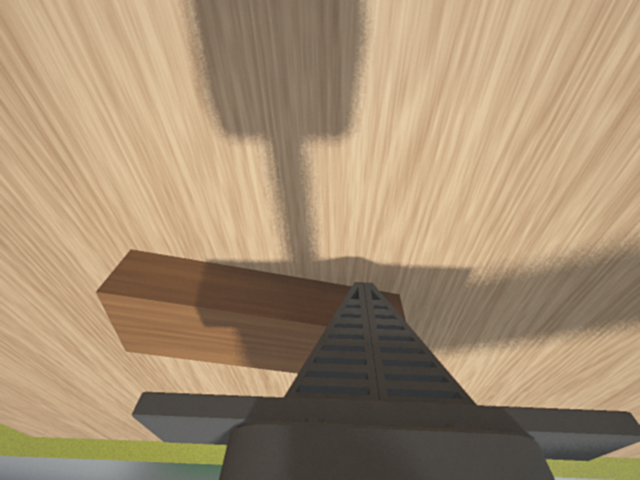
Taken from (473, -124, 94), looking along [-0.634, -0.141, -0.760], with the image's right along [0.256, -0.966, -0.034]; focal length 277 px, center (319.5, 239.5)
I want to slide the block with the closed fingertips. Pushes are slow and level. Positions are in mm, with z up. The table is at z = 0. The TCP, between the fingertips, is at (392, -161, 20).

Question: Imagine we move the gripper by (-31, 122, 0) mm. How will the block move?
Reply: It slides along with almost no turn.
